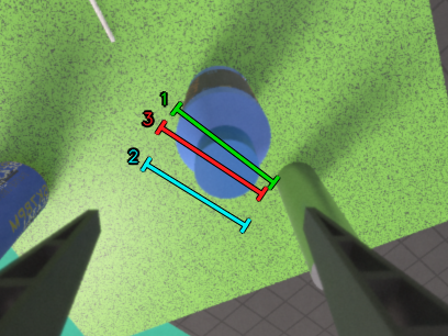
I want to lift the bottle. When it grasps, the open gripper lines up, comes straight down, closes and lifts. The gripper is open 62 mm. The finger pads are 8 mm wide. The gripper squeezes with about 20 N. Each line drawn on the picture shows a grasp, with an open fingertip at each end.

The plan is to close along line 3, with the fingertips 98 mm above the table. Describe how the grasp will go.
It's held firmly, and lifts cleanly.
